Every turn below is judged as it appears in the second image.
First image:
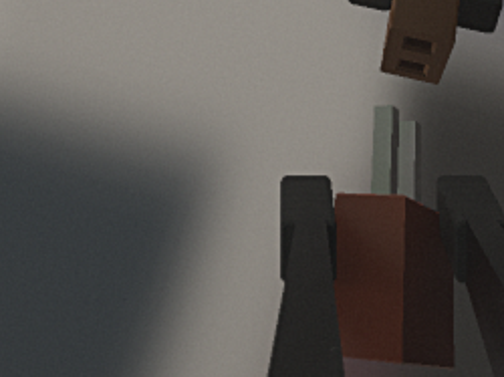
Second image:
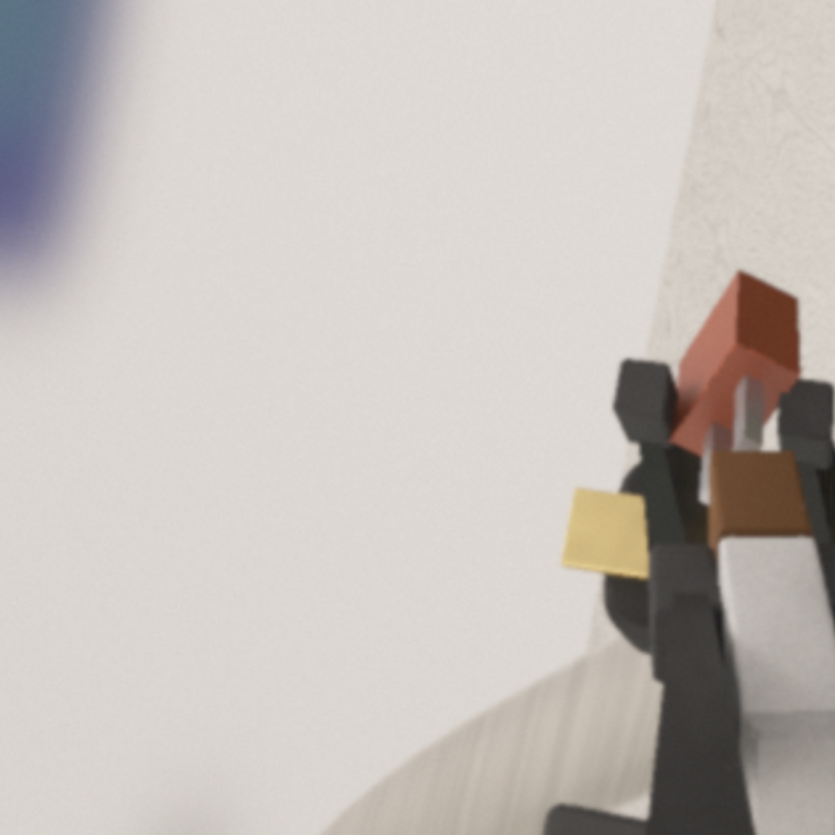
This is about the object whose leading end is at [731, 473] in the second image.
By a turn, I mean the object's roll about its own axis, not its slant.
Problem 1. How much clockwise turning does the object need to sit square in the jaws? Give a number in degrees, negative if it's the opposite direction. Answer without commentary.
-28
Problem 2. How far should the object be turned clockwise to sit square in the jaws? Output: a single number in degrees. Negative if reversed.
-28
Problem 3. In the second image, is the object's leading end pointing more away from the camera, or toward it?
Toward
